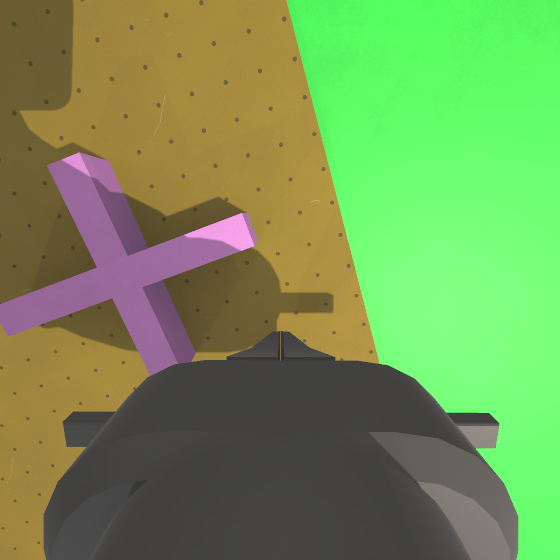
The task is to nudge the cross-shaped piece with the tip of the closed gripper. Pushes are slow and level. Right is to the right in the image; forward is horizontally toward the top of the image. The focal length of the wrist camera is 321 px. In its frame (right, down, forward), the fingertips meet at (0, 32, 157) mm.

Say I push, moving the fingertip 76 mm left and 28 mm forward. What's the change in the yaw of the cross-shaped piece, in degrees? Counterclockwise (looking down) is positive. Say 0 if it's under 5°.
-22
